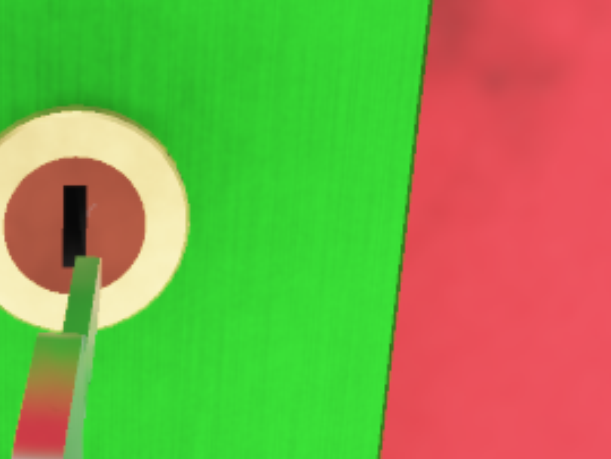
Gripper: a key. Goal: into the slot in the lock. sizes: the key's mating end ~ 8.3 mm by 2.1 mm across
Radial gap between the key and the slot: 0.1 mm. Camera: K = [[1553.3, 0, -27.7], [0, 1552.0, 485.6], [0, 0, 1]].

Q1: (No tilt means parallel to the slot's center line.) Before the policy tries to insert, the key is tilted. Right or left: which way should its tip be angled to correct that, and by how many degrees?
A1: Left, 7 degrees
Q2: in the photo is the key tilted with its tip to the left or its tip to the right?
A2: right
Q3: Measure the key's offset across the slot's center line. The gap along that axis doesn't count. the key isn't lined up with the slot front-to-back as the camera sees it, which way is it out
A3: back, away from the camera
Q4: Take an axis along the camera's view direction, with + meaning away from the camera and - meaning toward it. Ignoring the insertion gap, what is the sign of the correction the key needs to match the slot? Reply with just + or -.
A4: -
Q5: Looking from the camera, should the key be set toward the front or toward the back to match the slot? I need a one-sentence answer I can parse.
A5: It should be set toward the front.
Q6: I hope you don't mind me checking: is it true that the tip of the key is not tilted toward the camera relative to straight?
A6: No
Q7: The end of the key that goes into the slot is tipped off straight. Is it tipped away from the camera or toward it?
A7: toward
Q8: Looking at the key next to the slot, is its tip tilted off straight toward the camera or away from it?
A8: Its tip is tilted off toward the camera.
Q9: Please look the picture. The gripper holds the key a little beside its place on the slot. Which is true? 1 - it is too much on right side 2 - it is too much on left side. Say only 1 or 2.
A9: 1
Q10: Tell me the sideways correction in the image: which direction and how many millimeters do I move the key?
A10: Left, 1 mm
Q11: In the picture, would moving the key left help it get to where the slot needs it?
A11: Yes
